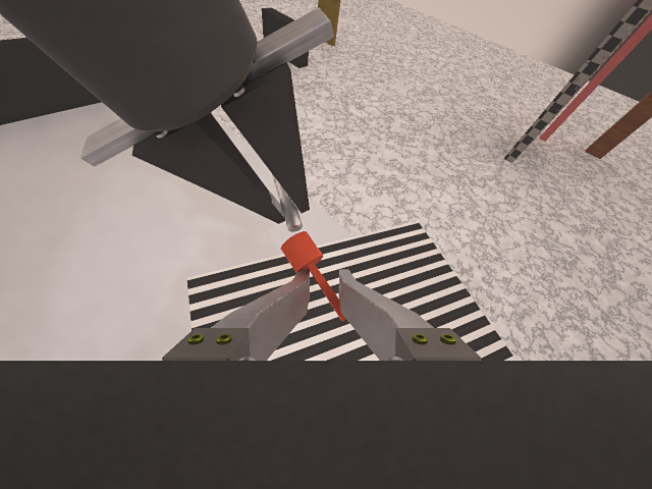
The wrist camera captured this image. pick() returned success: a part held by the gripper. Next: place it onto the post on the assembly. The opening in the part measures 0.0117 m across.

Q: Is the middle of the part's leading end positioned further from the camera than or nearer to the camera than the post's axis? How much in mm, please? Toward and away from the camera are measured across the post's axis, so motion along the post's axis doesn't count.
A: nearer, 1.9 mm
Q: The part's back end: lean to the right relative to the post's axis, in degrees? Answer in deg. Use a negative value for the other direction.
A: 16
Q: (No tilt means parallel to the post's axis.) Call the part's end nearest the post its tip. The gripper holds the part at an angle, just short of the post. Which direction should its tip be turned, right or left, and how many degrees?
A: Right, 16 degrees
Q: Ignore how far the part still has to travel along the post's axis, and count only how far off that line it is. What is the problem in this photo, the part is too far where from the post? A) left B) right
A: A
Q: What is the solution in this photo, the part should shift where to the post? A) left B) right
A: B
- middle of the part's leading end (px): [294, 240]
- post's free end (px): [295, 229]
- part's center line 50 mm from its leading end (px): [334, 301]
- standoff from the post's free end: 8.3 mm
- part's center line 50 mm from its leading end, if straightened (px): [314, 311]
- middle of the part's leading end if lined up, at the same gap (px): [299, 240]
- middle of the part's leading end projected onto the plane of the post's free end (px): [290, 229]
